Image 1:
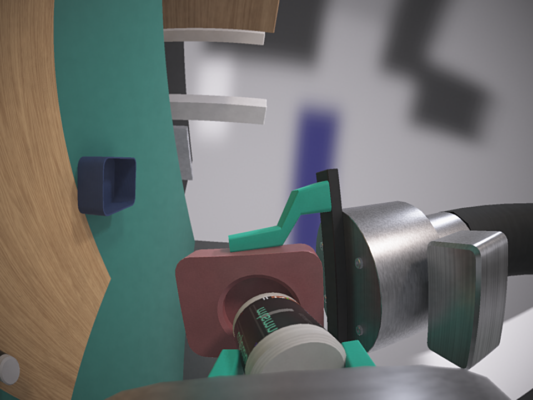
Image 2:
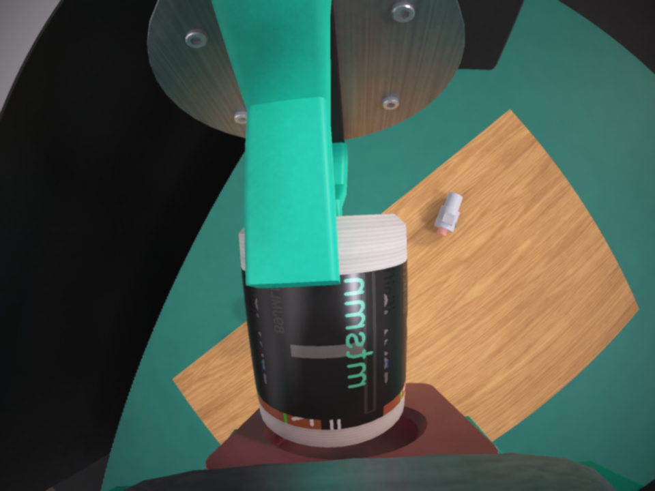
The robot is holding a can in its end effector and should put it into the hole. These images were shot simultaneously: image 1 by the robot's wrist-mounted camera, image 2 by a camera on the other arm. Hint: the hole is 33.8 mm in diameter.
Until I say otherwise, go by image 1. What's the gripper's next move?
Tilt the can's back end 16° left and 5° farther from the camera, pivoting on its leading end. Move the can 4.7 mm left and 1.6 mm closer to the camera. Then push it straight in.

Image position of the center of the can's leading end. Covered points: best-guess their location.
(268, 324)

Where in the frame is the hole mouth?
(258, 314)

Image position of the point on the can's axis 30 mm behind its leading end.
(290, 361)

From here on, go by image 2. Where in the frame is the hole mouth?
(345, 424)

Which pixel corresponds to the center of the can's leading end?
(332, 408)

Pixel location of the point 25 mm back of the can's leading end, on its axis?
(326, 300)

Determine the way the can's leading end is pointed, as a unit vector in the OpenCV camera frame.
[0.05, 0.99, 0.09]

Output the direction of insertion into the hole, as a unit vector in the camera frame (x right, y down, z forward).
[0.05, 0.98, -0.20]

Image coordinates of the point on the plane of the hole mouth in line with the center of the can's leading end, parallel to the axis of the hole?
(333, 431)

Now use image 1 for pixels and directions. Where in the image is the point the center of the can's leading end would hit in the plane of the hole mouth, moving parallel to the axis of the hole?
(268, 318)

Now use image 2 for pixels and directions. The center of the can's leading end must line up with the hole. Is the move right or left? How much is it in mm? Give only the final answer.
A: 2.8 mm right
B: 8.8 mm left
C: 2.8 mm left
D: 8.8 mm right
A

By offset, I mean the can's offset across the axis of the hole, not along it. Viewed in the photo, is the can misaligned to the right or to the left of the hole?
Left
